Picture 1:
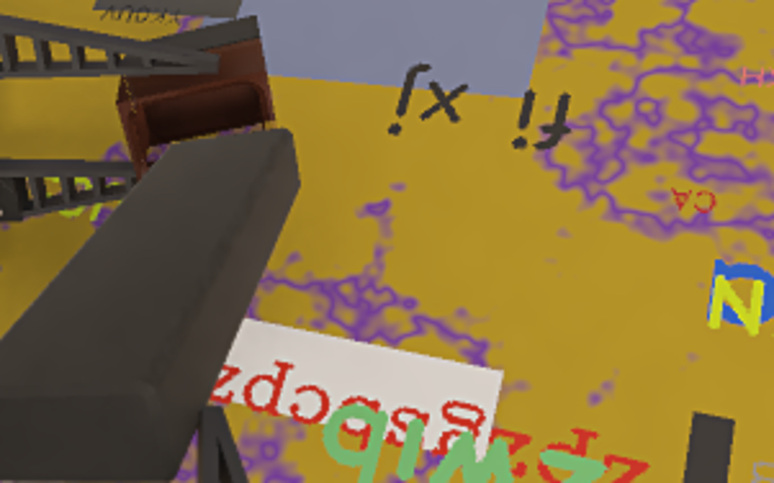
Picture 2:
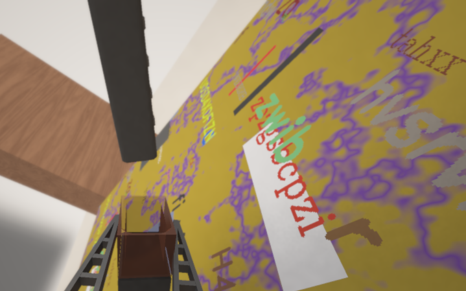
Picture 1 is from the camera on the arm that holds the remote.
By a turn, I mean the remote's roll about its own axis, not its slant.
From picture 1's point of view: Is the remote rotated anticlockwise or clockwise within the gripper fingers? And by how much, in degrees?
anticlockwise, 20°
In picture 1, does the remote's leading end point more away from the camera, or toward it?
away
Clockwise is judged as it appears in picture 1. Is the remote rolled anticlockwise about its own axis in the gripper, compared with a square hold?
yes
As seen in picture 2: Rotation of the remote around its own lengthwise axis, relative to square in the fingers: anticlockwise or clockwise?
anticlockwise
